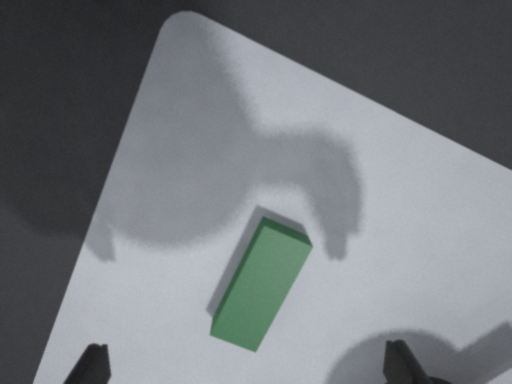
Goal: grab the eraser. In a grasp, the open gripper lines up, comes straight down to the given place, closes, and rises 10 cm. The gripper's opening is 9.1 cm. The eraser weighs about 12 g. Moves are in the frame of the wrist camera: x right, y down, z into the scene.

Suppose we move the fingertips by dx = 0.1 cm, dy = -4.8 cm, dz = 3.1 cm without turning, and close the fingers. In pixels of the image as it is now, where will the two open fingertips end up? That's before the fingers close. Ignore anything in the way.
(142, 208) and (357, 207)

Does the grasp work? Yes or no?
No

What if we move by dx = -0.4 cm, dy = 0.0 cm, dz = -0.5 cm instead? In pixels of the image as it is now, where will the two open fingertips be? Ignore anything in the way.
(91, 366) and (377, 362)

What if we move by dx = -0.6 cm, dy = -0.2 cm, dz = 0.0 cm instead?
(91, 352) and (365, 348)
